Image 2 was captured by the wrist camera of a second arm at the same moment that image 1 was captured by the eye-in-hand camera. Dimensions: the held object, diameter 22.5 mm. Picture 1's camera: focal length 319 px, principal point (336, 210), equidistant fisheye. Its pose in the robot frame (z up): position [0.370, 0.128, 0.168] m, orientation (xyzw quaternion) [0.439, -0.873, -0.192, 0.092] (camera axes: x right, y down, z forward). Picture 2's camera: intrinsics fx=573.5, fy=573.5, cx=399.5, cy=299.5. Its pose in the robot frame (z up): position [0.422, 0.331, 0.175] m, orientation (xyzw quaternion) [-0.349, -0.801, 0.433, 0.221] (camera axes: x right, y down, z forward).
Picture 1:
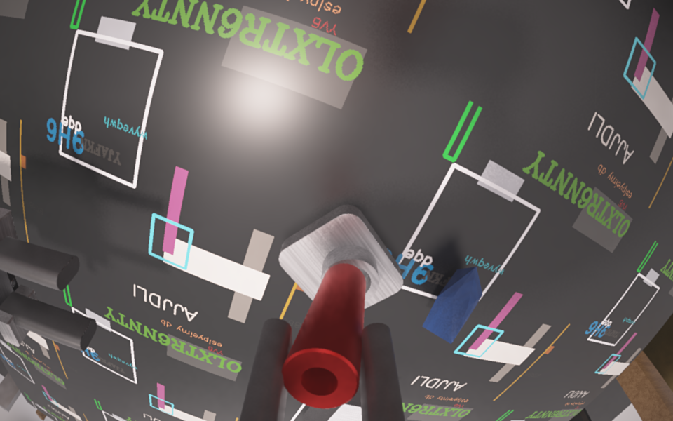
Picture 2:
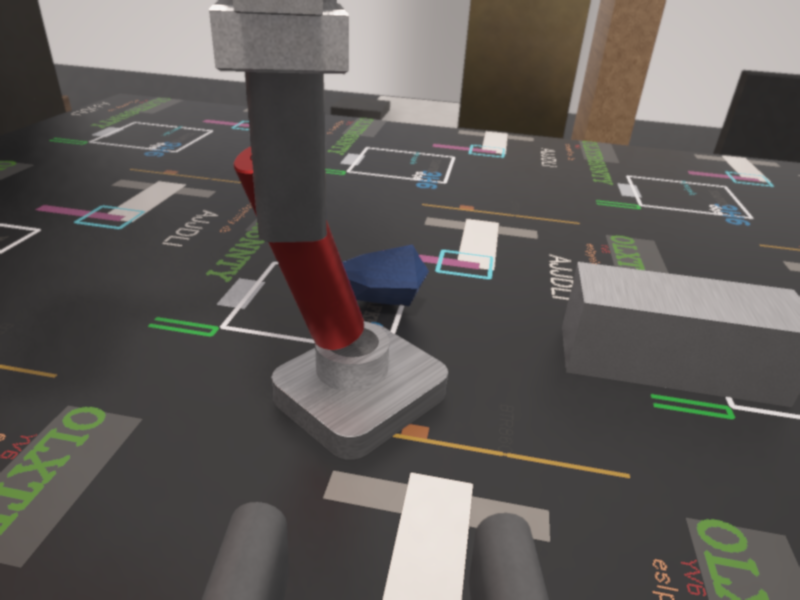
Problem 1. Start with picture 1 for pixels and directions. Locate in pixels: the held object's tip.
(344, 283)

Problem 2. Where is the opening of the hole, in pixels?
(350, 283)

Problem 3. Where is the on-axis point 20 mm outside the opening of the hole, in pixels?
(351, 307)

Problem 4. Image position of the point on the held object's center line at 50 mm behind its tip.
(332, 329)

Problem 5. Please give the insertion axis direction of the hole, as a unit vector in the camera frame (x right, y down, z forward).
[0.01, -0.42, 0.91]

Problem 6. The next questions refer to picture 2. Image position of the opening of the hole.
(352, 341)

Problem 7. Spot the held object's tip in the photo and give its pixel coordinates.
(338, 330)

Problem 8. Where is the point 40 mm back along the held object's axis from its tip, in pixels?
(307, 255)

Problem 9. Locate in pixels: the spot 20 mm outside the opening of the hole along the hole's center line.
(352, 302)

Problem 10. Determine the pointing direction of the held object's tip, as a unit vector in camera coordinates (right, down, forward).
[0.22, 0.73, 0.64]

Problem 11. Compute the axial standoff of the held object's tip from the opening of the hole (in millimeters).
8.8 mm

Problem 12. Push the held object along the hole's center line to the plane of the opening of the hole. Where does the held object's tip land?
(338, 347)

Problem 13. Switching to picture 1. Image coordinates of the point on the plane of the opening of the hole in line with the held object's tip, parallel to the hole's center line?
(344, 273)

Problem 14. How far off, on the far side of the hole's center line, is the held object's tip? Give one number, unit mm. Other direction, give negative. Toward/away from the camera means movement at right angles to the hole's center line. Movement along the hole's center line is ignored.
-6.6

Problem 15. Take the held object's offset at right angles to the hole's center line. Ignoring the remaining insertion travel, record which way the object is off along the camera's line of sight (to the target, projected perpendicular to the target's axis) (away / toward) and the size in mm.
Toward, 6.6 mm

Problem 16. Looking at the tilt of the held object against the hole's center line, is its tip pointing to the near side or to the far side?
Far side

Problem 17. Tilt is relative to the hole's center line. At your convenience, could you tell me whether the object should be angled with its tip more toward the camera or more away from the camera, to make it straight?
Toward

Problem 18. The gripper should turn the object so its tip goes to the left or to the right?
So the tip goes to the left.
